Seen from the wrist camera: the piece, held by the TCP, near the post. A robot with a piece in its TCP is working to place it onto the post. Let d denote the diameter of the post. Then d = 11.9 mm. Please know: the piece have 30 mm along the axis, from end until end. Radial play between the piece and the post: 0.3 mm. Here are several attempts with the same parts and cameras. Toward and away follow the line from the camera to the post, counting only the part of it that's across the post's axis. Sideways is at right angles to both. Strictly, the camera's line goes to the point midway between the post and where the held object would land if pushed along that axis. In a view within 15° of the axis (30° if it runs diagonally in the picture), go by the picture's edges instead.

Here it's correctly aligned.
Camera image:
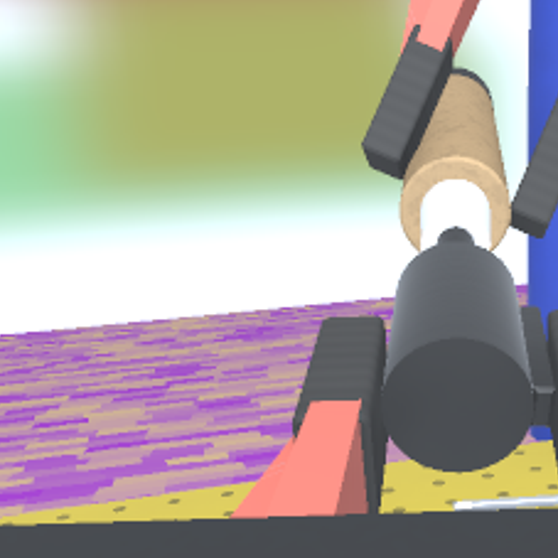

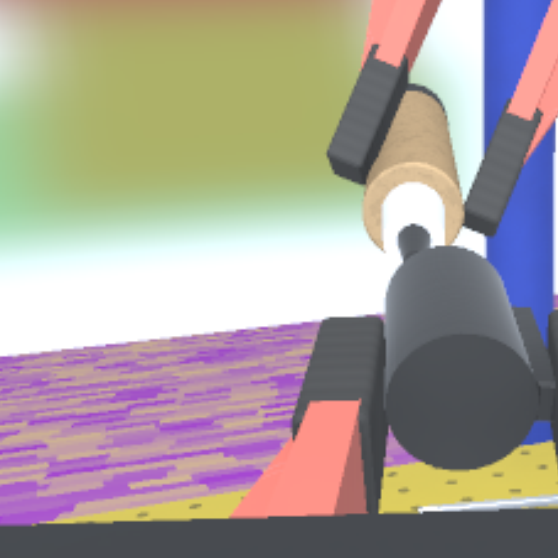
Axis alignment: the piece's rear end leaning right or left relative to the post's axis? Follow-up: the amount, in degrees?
1.2° right
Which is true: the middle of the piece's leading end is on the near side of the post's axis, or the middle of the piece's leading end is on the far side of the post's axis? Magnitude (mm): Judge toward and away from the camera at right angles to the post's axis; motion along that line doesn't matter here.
3.1 mm to the near side
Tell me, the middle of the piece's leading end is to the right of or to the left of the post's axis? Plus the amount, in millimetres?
4.2 mm right
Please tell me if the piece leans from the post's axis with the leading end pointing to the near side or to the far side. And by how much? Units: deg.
0.6° to the far side
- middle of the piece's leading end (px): (445, 302)

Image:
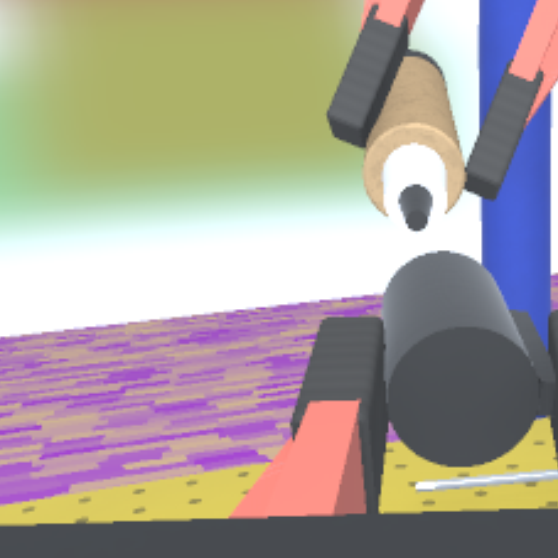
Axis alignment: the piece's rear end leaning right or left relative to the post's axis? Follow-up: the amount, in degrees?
2.4° right
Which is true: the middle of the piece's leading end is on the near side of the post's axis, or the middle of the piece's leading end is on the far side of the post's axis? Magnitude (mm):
3.4 mm to the far side
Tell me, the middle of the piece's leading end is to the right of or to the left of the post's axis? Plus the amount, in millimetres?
2.6 mm right
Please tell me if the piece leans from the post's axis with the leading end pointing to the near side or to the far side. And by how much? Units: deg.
4.5° to the far side
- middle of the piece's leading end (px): (441, 309)

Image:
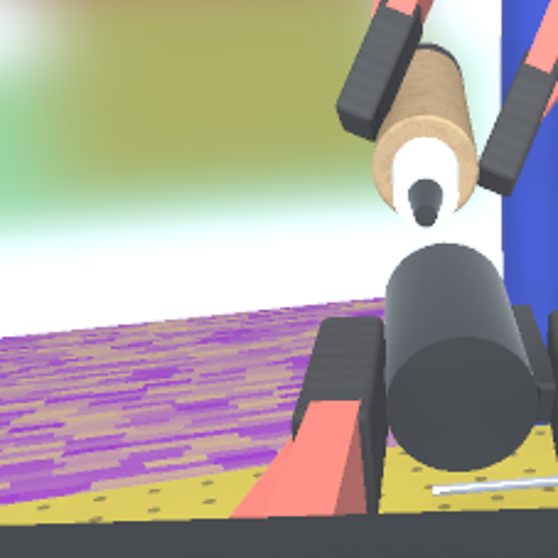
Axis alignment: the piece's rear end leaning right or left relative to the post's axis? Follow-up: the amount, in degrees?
2.4° right
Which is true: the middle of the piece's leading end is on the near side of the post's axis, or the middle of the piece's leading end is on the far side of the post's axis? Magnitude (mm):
4.8 mm to the far side
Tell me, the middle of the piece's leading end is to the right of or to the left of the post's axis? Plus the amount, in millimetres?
2.5 mm right
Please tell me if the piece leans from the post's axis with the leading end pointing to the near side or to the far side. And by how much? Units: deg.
0.2° to the far side
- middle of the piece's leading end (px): (445, 299)

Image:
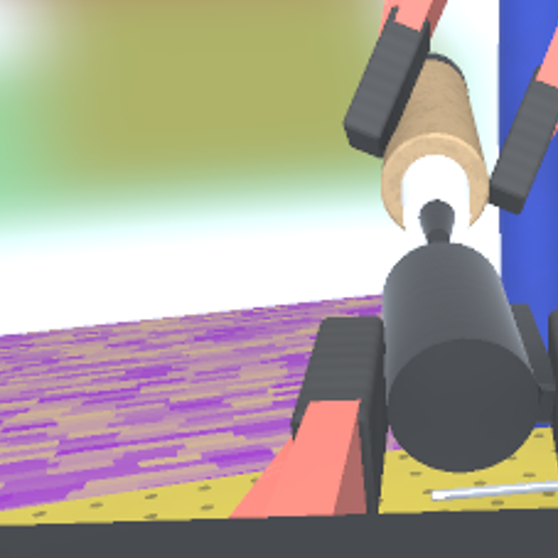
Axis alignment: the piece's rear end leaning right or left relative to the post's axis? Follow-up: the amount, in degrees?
2.8° right
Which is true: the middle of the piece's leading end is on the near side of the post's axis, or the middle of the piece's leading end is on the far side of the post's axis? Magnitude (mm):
2.4 mm to the far side
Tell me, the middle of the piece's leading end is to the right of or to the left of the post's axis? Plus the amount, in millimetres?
0.1 mm right
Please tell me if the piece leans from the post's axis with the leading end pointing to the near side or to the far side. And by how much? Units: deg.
0.3° to the near side
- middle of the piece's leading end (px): (442, 298)

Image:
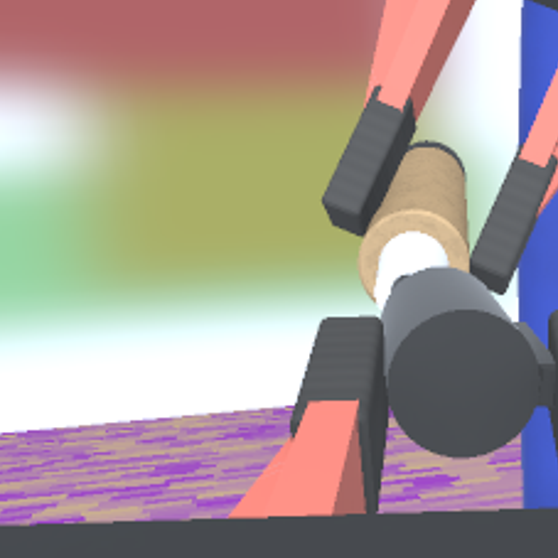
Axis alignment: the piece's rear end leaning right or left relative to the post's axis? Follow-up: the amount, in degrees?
5.0° right
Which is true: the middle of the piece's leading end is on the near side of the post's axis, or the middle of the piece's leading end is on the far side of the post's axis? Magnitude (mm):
1.1 mm to the near side
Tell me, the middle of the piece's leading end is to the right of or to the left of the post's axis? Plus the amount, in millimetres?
4.9 mm right
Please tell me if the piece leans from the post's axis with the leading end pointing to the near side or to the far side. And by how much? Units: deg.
6.5° to the far side
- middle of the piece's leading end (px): (440, 325)

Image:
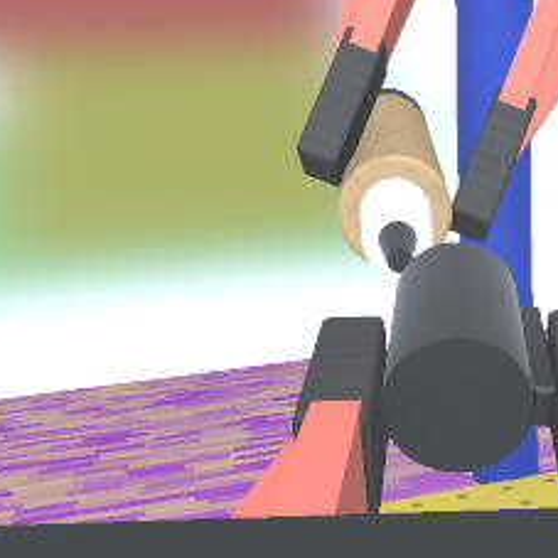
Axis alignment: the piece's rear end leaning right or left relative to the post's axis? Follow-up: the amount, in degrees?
4.8° left
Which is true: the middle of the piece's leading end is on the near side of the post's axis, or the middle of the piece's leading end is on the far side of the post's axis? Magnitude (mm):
4.2 mm to the far side
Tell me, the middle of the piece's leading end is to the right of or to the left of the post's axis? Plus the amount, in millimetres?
6.8 mm right
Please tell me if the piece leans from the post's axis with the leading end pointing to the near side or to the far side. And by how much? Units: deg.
2.8° to the near side
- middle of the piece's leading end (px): (456, 298)

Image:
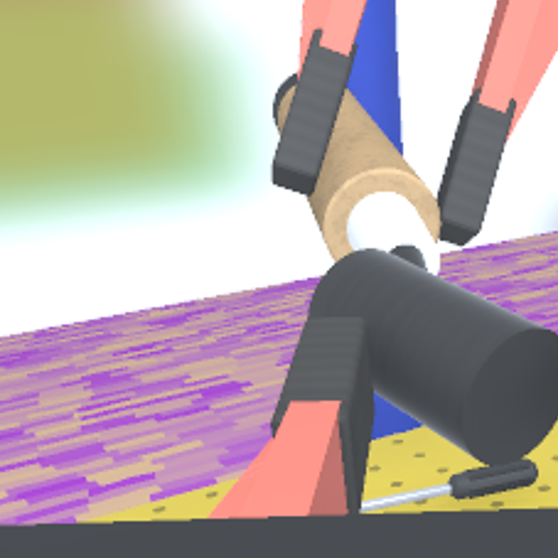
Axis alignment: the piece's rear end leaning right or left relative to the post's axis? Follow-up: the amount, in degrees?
22.6° right
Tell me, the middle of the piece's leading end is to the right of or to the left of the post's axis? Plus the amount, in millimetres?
8.3 mm left
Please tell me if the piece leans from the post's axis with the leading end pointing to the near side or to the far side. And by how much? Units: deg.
11.5° to the near side
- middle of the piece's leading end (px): (360, 308)
